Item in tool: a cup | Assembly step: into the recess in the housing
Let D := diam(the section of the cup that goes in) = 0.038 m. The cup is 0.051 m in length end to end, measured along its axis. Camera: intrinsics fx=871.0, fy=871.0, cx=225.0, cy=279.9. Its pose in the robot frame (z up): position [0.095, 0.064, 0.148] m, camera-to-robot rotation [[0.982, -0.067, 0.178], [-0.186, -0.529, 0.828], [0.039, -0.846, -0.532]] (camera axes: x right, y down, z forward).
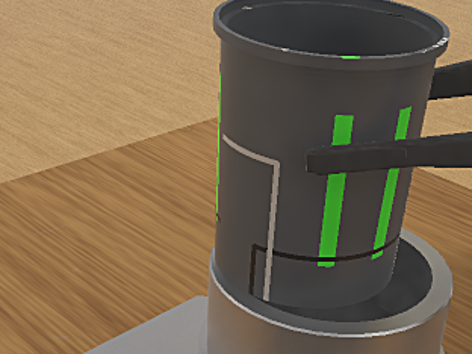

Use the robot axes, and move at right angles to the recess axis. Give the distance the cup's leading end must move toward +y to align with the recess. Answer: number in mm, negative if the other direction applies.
-2
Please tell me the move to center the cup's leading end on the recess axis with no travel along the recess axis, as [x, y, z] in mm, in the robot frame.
[5.4, -2.5, 0.0]
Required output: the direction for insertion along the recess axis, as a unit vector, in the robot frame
[0.00, 0.00, -1.00]
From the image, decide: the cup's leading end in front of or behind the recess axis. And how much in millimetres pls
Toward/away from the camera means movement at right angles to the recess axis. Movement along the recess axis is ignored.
1 mm behind
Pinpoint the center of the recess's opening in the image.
(330, 264)
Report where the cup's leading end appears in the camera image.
(303, 258)
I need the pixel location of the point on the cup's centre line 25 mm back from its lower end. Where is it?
(315, 150)
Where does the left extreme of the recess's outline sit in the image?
(230, 253)
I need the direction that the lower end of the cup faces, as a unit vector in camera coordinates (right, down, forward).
[-0.05, 0.84, 0.53]
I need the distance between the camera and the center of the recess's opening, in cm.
18.7 cm
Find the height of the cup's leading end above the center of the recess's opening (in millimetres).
0
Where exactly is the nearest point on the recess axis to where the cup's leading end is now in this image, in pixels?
(330, 262)
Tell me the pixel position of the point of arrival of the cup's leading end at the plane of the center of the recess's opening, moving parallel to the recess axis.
(303, 260)
